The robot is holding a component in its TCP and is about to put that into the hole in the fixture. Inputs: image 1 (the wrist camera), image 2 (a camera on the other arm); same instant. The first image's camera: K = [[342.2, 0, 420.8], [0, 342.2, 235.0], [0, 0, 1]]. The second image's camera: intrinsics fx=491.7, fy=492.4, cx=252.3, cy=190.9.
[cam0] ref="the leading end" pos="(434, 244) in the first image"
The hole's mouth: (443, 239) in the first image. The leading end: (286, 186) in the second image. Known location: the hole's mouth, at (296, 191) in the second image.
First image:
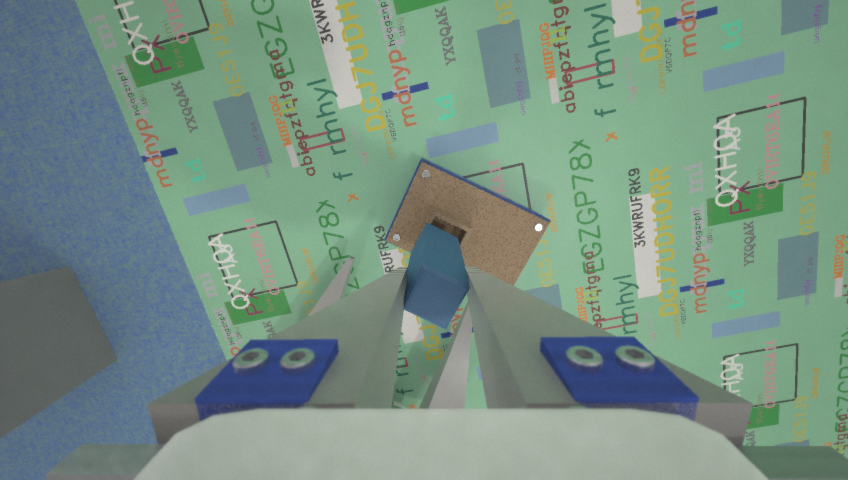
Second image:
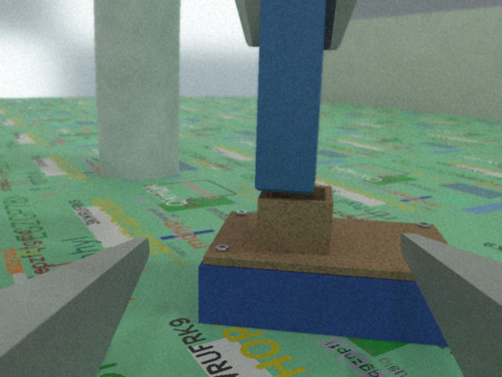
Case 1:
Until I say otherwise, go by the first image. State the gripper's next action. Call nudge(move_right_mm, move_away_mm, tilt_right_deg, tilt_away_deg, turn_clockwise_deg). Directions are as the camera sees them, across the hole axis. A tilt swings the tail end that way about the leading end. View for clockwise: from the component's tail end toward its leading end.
nudge(5.2, -1.8, 0, 0, -2)

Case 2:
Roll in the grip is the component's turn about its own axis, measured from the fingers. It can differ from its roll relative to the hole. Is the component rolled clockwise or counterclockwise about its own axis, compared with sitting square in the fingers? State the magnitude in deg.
28° clockwise
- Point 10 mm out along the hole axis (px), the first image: (443, 244)
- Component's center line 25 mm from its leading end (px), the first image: (434, 258)
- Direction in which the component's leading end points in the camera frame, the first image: [0.03, -0.25, 0.97]
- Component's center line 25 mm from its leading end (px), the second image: (289, 115)
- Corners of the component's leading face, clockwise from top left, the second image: (265, 179), (312, 182), (309, 194), (258, 190)
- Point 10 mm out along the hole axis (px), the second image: (298, 164)
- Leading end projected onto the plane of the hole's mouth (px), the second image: (286, 194)
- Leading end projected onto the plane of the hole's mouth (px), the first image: (434, 243)
